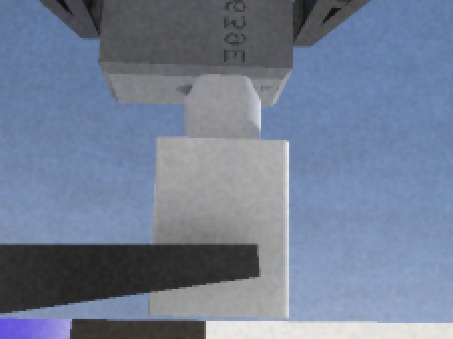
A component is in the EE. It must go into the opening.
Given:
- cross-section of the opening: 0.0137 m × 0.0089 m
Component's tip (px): [223, 79]
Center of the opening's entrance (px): [212, 91]
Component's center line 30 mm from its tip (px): [219, 264]
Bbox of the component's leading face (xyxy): [198, 74, 248, 83]
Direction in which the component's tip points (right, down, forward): [0.02, -0.95, 0.31]
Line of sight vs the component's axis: 74 degrees
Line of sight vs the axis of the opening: 75 degrees
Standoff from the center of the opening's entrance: 0.2 cm
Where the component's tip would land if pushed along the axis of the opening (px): [223, 68]
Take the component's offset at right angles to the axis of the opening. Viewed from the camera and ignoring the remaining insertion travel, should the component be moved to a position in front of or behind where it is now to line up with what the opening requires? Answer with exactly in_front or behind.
behind
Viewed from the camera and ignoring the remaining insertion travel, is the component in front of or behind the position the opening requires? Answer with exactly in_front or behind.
in_front
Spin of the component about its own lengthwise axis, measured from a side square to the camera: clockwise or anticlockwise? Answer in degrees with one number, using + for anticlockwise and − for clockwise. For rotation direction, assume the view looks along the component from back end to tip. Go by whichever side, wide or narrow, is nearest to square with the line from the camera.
-1
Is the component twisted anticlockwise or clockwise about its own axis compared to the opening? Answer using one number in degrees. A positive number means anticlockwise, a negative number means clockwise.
1
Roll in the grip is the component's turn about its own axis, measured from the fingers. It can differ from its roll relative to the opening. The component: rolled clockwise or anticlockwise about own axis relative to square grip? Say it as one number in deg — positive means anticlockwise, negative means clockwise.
0
